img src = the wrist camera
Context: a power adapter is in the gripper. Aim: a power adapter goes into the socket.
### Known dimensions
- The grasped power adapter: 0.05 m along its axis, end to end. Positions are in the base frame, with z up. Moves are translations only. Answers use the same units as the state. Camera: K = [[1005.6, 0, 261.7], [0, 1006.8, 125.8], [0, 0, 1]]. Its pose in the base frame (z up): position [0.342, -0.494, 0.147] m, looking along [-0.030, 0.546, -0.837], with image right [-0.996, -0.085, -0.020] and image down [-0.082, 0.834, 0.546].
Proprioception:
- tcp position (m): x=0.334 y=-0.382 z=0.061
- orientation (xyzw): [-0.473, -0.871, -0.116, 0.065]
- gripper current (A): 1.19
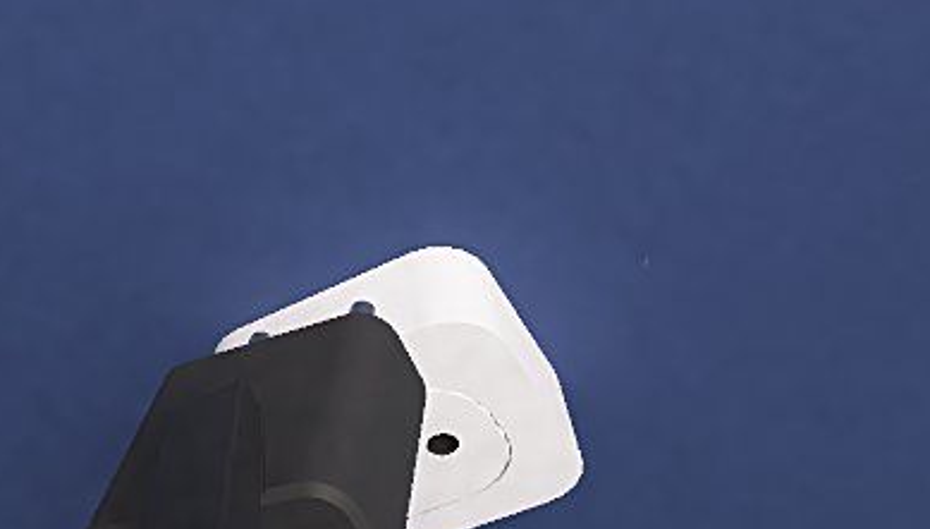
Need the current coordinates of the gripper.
x=0.334 y=-0.382 z=0.061
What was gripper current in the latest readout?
1.19 A
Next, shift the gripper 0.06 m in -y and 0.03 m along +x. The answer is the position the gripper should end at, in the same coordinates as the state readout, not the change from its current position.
x=0.364 y=-0.442 z=0.061
